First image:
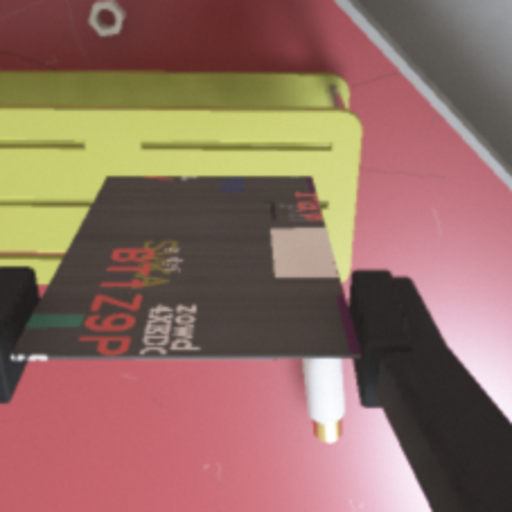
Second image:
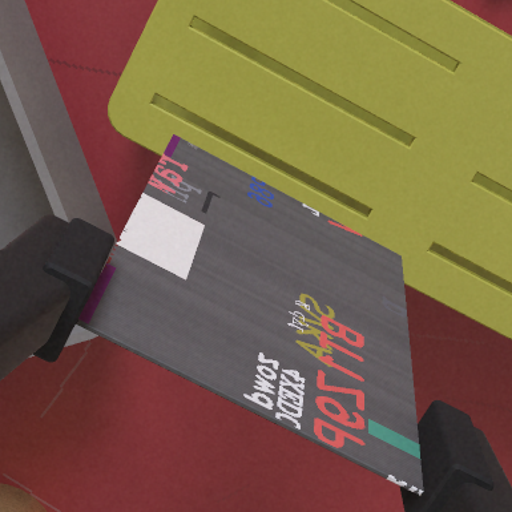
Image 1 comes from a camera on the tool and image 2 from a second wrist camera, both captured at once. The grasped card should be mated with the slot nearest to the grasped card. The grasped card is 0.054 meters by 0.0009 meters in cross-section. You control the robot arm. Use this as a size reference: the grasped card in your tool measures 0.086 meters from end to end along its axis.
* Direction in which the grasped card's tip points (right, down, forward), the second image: [0.07, -0.43, 0.90]
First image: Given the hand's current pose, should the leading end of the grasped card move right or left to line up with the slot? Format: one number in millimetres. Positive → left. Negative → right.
-6.2
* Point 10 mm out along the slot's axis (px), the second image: [263, 168]
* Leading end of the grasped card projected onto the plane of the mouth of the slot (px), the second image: [287, 171]
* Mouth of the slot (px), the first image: [235, 145]
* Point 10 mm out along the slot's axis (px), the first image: [234, 159]
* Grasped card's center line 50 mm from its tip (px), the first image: [199, 258]
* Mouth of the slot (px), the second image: [263, 157]
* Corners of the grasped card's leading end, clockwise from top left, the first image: [112, 175], [306, 175], [306, 178], [112, 178]
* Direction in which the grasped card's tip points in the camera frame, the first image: [-0.01, -0.41, 0.91]
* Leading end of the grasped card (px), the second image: [288, 197]
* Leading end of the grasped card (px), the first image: [209, 177]
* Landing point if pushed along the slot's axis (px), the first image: [214, 145]
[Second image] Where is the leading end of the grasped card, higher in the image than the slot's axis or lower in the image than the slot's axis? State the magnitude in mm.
Lower, 3.0 mm
